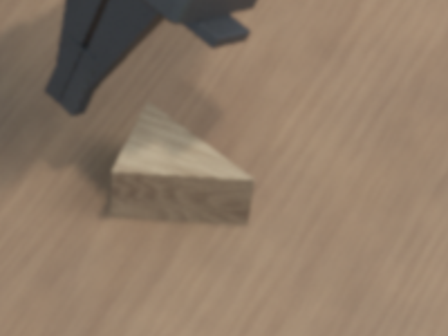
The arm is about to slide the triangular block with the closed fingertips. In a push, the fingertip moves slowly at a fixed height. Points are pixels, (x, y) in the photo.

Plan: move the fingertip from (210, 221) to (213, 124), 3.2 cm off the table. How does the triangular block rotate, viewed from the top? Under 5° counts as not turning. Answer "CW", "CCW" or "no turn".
CCW
